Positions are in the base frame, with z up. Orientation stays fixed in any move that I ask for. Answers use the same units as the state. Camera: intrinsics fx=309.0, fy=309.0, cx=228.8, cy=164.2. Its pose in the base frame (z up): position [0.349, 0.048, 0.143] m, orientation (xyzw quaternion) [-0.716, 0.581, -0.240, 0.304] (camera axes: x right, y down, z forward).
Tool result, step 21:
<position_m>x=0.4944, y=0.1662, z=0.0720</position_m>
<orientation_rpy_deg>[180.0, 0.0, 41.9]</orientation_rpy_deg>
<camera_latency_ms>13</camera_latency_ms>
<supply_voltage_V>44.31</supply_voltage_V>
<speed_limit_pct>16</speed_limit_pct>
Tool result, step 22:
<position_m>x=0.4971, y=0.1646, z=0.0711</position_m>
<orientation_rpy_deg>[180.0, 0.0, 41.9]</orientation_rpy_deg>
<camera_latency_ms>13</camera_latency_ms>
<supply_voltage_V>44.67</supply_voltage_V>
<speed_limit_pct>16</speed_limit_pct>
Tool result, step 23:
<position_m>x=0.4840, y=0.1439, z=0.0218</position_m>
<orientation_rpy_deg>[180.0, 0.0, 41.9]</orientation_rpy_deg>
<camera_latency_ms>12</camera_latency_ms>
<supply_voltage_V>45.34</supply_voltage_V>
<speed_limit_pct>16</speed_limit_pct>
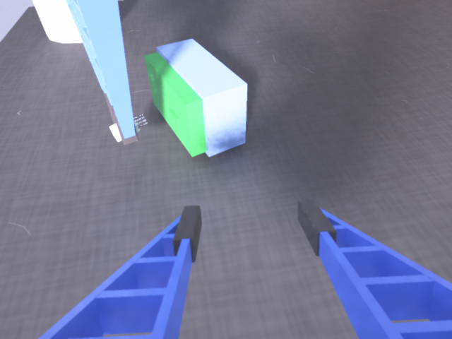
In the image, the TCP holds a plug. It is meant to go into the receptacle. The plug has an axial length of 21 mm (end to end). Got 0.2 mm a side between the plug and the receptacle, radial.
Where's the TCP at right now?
x=0.4840, y=0.1439, z=0.0218
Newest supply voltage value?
45.34 V
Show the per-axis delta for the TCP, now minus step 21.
x=-0.0104, y=-0.0223, z=-0.0502
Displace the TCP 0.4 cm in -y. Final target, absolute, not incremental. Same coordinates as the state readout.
x=0.4840, y=0.1399, z=0.0218
